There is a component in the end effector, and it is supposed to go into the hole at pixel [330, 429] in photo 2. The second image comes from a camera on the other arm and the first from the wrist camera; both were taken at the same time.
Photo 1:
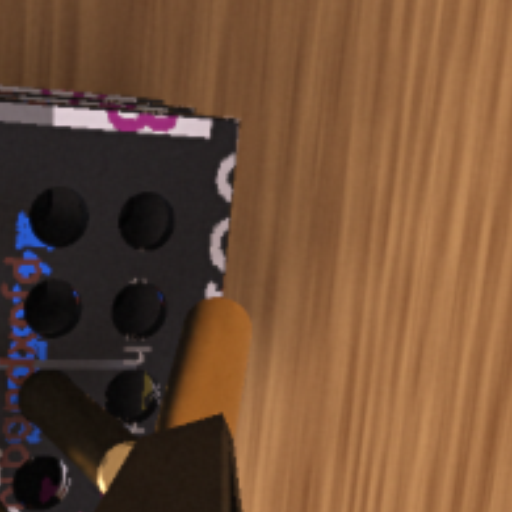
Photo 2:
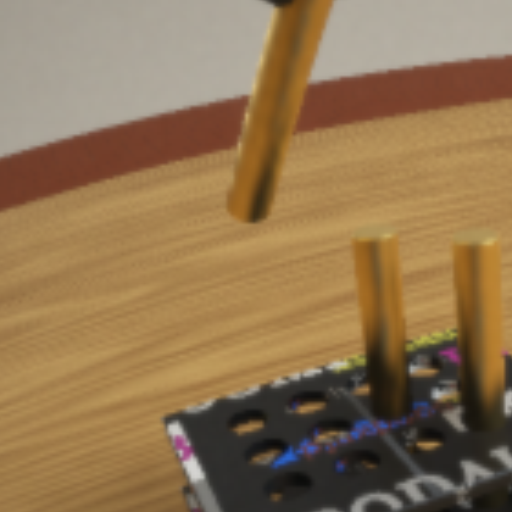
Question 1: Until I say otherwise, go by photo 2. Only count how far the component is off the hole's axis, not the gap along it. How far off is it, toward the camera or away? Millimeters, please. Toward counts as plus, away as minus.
-4 mm

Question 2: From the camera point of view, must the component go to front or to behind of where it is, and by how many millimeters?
To front, 4 mm

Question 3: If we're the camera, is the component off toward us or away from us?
away from us

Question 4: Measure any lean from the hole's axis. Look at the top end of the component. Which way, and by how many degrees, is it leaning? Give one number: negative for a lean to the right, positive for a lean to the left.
-18°

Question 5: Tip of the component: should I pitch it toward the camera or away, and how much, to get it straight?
Toward, 23°

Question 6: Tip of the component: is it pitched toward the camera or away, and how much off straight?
Away, 23°

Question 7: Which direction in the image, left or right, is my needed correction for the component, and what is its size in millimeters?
Right, 8 mm
